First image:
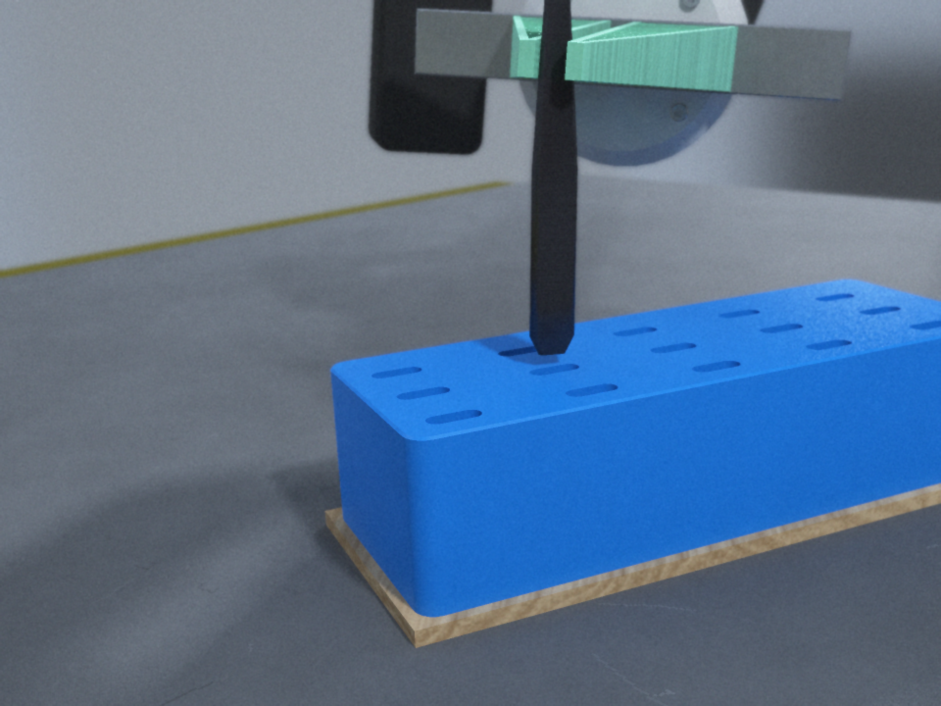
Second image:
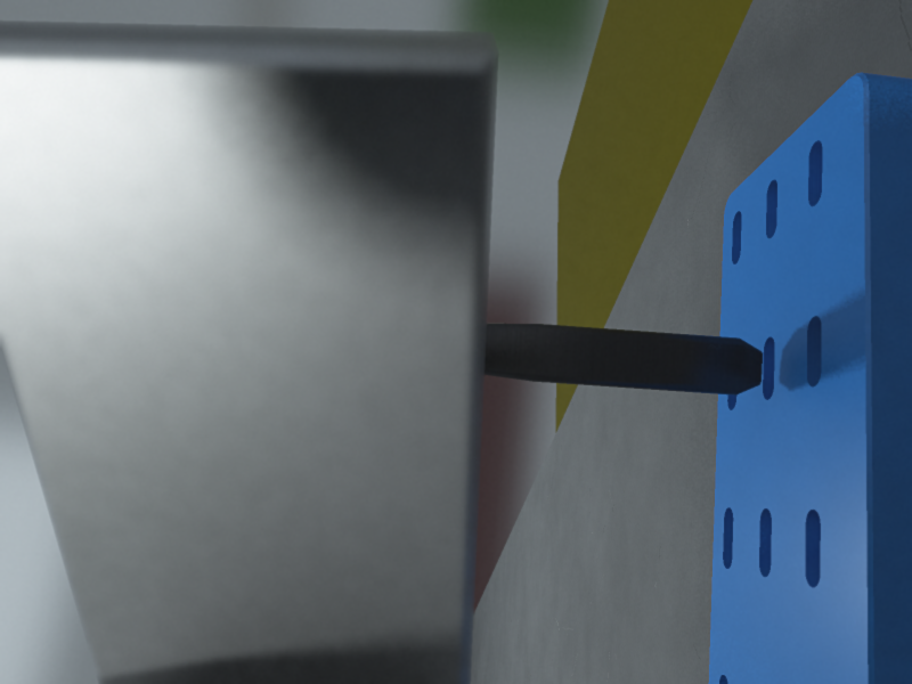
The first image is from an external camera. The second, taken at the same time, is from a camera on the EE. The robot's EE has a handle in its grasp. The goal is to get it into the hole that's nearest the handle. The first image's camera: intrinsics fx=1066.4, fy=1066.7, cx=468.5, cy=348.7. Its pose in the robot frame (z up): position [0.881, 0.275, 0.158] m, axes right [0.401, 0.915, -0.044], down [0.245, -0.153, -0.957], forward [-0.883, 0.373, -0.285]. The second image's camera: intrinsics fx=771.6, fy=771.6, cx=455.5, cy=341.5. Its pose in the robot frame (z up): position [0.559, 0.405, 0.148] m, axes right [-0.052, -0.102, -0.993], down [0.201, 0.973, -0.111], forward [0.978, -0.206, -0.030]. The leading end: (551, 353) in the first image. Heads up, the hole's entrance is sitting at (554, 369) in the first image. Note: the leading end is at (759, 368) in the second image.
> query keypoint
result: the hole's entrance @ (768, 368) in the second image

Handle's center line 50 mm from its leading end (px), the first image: (555, 114)
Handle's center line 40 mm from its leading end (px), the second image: (529, 352)
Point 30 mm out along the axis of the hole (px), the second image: (600, 349)
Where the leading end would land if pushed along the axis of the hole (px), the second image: (775, 369)
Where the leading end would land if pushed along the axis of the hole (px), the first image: (551, 365)
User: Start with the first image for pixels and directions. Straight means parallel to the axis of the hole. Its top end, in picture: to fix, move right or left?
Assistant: left
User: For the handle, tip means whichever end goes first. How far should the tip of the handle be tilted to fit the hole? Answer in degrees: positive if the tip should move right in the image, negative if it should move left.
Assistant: +2°
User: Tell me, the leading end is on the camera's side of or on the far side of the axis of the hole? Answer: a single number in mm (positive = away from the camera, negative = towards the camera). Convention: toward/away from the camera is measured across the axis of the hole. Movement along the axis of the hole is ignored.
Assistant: 3
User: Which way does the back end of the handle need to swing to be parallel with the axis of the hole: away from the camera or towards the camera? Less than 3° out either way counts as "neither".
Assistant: neither
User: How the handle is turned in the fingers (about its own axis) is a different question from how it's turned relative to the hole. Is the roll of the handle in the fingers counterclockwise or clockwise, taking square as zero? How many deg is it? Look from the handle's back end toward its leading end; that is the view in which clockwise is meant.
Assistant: Counterclockwise, 30°
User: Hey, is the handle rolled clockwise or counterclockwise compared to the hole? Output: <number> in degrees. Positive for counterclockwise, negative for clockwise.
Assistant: -10
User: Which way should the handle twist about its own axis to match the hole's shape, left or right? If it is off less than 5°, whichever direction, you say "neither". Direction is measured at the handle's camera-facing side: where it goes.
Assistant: Right
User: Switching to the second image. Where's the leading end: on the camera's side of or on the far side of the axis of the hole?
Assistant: Camera's side
